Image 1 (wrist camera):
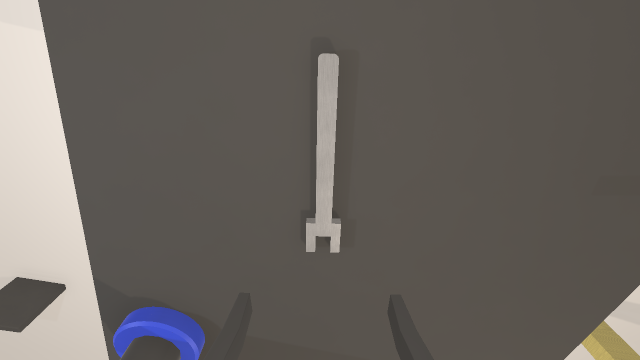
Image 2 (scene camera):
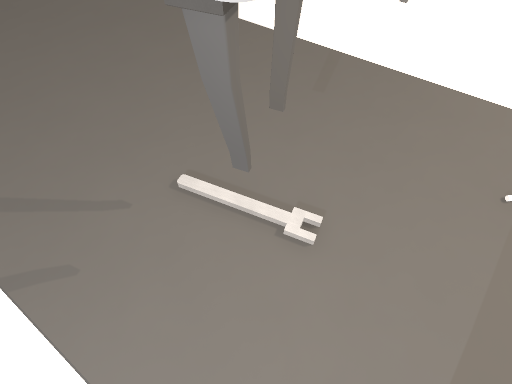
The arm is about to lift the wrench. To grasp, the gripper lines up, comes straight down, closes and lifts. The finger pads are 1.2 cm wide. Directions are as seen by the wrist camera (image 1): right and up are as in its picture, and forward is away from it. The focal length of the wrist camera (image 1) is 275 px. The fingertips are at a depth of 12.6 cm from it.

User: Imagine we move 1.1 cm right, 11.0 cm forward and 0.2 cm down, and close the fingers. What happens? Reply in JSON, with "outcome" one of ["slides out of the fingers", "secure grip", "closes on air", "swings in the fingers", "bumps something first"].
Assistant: {"outcome": "closes on air"}

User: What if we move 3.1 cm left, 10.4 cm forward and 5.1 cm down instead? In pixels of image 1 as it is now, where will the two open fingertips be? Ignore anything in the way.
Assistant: [245, 307] and [320, 308]

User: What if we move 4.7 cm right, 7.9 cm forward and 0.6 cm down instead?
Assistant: [340, 262] and [425, 263]
